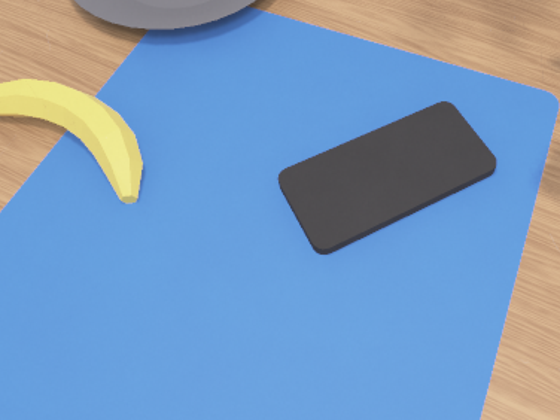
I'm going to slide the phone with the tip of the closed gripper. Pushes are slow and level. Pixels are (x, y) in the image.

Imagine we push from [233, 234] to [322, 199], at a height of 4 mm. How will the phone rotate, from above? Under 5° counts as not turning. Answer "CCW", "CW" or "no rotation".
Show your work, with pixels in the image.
In the image, it goes mostly right.
The center of mass is at [388, 172].
The push's line passes through the center of mass.
Pushing right, through the center of mass, slides it with almost no turn.
Answer: no rotation
